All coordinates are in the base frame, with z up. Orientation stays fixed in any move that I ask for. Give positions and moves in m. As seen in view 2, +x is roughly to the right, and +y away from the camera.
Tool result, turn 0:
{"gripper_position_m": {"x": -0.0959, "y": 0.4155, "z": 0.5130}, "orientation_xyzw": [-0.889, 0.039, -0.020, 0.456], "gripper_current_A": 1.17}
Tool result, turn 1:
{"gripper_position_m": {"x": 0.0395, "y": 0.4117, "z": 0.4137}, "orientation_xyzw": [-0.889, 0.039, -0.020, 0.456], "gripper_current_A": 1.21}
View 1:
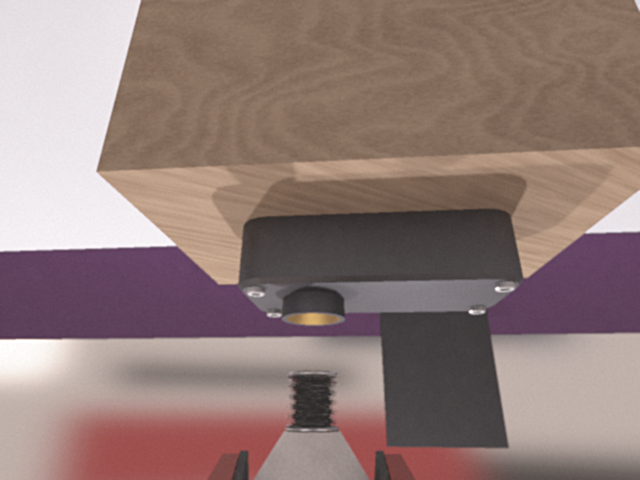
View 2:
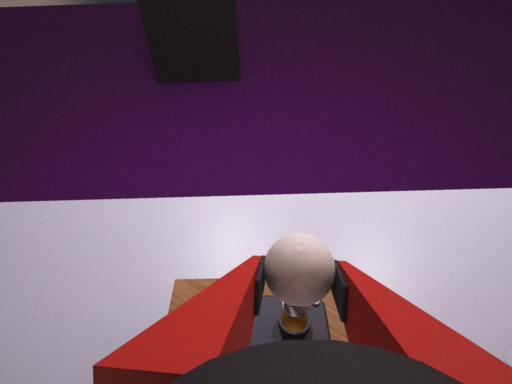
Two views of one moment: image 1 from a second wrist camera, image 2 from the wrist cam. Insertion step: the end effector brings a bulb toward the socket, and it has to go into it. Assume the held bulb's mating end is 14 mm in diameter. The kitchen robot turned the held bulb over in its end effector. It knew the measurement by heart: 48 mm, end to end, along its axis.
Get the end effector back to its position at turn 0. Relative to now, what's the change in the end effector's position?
{"x": -0.1354, "y": 0.0038, "z": 0.0993}

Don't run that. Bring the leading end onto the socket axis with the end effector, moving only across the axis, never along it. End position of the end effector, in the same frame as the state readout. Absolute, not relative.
{"x": 0.0395, "y": 0.4119, "z": 0.4137}

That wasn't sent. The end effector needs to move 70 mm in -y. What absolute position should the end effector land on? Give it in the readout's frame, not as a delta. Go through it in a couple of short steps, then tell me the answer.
Now at {"x": 0.0395, "y": 0.4117, "z": 0.4137}
Move by {"x": 0.0000, "y": -0.0700, "z": 0.0000}
x: 0.0395 + 0.0000 = 0.0395
y: 0.4117 - 0.0700 = 0.3417
z: 0.4137 + 0.0000 = 0.4137
Answer: {"x": 0.0395, "y": 0.3417, "z": 0.4137}
